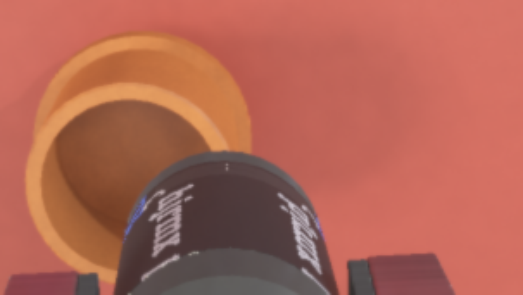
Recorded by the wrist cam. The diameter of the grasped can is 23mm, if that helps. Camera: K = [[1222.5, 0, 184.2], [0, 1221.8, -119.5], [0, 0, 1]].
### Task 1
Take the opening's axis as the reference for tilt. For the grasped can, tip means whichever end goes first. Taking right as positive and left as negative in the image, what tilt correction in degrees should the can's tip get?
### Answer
2°

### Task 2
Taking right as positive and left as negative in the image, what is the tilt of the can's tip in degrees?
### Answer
-2°

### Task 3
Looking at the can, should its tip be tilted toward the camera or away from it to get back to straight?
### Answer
toward

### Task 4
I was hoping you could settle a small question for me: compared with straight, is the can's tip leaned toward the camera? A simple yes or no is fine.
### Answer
No

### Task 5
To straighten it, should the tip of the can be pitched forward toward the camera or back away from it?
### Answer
The tip should be pitched forward toward the camera.

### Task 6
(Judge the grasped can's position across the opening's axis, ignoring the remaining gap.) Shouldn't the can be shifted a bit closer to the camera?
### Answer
No

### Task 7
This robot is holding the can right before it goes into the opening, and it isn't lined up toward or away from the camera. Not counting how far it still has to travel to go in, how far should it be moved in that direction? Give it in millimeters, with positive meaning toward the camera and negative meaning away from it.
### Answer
-6.5 mm

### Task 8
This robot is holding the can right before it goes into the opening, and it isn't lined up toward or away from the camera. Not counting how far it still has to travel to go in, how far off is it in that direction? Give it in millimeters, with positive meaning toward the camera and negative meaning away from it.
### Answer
+6.5 mm

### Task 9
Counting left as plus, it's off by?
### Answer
-12.8 mm

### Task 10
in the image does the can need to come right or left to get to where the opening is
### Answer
left
